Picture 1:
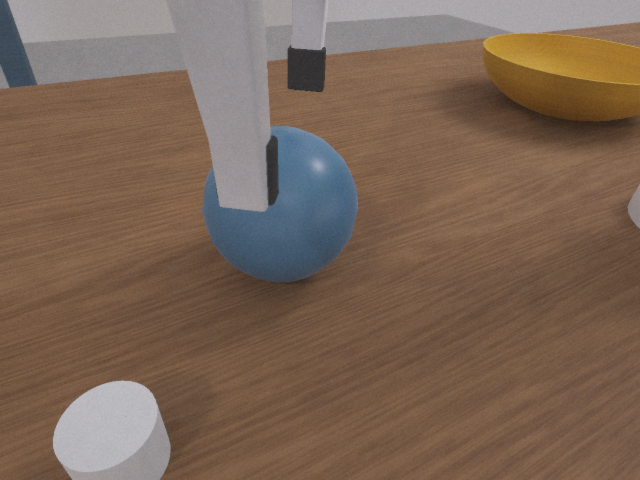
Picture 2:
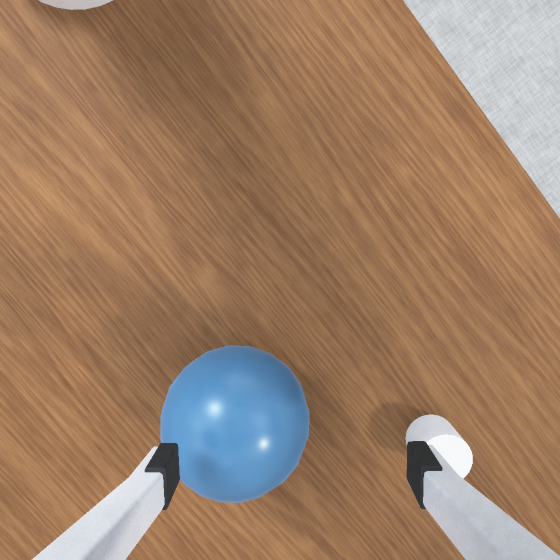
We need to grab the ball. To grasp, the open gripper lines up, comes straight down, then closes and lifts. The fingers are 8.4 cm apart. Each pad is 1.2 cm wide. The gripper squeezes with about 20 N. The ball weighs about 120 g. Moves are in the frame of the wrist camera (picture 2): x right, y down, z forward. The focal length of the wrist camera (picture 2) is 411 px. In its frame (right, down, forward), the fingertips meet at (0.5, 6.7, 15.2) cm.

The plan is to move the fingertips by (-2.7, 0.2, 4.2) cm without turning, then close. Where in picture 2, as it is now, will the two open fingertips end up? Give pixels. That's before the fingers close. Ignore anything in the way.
(143, 426) and (321, 424)

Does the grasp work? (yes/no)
yes

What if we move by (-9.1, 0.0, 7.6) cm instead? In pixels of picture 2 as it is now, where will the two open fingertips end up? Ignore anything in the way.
(49, 401) and (200, 400)

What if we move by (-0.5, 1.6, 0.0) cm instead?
(165, 504) and (392, 504)

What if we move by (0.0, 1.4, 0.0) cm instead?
(179, 499) and (406, 498)

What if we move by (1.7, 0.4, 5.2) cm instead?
(239, 424) and (409, 422)

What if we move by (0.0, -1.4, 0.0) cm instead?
(179, 425) and (406, 423)

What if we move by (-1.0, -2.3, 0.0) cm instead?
(153, 399) and (380, 397)

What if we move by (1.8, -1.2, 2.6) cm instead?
(235, 406) and (429, 405)
